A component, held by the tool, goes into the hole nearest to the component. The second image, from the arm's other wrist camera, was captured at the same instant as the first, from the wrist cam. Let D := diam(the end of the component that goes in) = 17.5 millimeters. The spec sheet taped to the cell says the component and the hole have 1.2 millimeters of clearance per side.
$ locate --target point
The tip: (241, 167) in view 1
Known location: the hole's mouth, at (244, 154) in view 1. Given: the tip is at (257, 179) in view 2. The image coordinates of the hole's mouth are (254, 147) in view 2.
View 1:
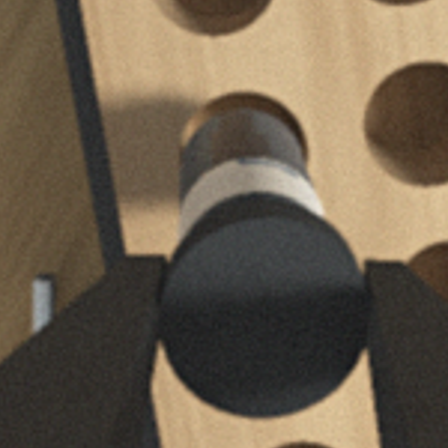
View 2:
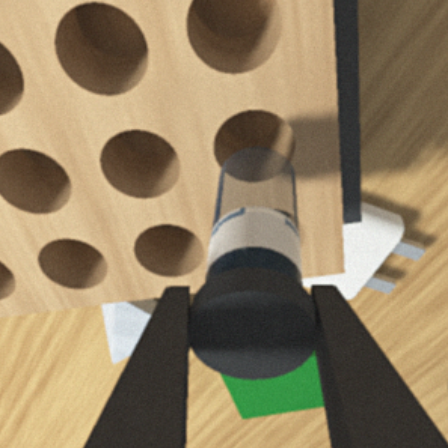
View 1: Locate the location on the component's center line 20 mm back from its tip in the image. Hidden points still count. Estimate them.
(249, 215)
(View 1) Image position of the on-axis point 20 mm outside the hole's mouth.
(243, 191)
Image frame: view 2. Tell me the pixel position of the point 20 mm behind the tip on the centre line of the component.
(255, 230)
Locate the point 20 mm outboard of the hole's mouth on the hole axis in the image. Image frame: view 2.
(257, 195)
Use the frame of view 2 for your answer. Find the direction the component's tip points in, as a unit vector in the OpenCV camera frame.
[0.06, -0.66, 0.75]
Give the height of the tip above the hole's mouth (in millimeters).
11.9
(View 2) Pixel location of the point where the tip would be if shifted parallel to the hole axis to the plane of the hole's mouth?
(255, 152)
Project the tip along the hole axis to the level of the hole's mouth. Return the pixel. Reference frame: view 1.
(241, 146)
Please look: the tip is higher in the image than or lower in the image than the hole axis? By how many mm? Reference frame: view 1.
1.2 mm higher
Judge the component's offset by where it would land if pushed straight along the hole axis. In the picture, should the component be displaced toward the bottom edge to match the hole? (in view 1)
Yes
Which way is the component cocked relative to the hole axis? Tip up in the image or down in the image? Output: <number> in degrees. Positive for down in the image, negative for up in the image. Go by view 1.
-2.4
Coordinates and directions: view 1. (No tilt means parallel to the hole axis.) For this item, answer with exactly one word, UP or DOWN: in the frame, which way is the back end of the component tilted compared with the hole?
DOWN
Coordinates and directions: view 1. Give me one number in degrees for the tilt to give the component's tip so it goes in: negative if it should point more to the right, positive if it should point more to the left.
-3.1°
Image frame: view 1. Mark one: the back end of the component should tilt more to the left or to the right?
left
